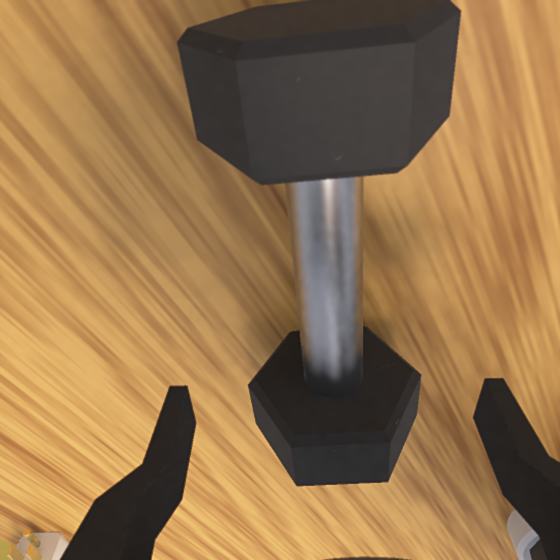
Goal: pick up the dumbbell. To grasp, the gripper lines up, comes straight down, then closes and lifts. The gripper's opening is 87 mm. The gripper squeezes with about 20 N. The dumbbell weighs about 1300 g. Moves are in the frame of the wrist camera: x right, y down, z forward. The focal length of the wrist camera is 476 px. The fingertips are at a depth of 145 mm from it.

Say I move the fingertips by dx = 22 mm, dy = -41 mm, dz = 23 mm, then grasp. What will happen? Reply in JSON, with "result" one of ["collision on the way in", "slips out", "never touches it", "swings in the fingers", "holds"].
{"result": "holds"}

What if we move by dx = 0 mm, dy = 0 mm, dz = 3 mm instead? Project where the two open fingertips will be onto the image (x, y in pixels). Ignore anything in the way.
[194, 402] and [473, 396]

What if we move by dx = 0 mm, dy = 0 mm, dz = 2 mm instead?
[193, 403] and [475, 397]

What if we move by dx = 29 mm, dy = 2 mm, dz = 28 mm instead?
[285, 391] and [526, 385]

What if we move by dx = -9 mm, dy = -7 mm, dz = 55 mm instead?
[195, 355] and [401, 349]
